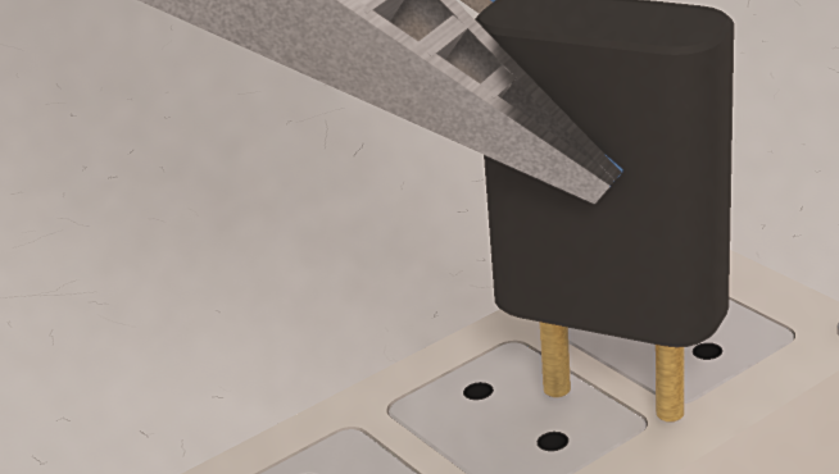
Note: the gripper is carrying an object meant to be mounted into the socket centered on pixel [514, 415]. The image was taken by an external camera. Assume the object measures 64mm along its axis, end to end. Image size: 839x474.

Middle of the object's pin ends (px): [612, 403]
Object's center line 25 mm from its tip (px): [608, 265]
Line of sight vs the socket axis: 53 deg
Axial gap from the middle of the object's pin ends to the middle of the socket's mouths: 1.9 mm
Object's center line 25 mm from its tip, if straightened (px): [601, 268]
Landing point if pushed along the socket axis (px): [613, 413]
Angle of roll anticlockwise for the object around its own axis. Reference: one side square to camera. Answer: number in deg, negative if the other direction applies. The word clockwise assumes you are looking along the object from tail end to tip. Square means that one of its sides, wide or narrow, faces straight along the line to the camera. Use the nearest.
-23
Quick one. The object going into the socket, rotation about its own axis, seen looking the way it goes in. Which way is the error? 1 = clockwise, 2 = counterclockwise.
2
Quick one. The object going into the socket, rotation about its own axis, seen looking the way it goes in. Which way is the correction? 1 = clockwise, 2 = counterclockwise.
1
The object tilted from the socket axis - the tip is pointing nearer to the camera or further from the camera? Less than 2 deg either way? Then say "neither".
neither
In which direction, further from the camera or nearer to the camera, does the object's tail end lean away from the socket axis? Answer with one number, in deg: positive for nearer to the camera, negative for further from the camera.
-1
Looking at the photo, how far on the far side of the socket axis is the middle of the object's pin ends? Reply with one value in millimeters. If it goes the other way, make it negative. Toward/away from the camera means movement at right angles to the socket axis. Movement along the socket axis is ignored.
-2.1
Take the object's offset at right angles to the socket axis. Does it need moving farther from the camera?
Yes.
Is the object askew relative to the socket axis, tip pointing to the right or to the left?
Left
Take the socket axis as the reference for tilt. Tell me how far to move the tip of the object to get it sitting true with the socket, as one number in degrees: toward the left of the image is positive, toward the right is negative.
-3°
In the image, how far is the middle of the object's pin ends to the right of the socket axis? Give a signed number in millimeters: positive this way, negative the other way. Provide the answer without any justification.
15.6
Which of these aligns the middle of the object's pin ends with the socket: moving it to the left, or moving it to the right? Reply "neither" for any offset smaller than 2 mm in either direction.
Left
